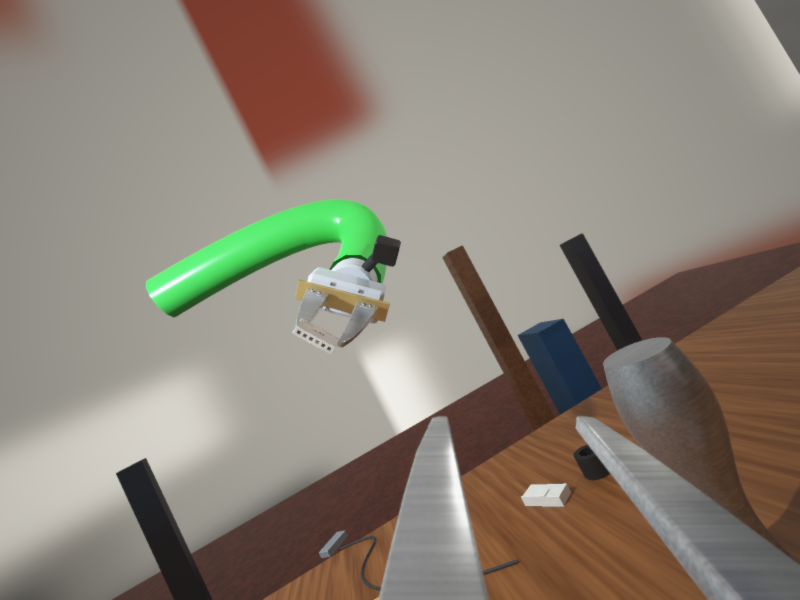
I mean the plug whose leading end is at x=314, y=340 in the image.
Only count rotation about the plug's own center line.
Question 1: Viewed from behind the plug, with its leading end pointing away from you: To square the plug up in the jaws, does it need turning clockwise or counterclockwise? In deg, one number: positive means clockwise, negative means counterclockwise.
16
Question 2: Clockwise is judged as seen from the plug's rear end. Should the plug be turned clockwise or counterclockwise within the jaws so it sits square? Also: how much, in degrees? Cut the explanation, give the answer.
Clockwise, 16°
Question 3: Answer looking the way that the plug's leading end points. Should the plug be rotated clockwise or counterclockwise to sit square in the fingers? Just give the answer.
Clockwise
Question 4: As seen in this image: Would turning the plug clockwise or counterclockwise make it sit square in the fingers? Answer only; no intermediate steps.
Counterclockwise
